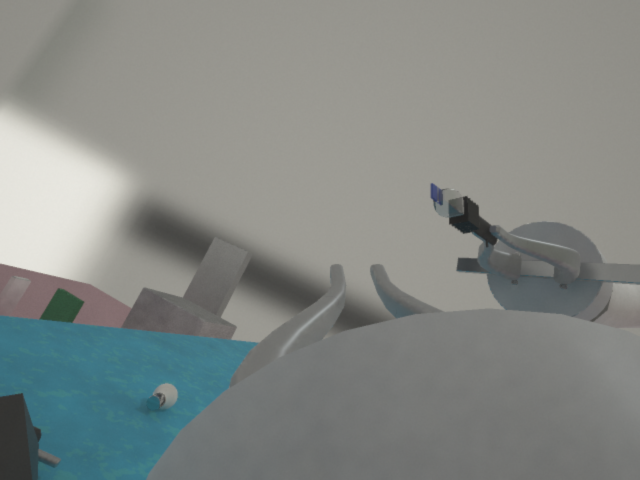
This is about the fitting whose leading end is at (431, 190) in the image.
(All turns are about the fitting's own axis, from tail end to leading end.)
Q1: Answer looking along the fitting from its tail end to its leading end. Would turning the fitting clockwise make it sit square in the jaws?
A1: No
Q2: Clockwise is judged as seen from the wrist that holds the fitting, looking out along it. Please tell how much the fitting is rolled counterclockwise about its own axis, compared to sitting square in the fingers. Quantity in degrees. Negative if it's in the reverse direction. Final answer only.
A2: -10
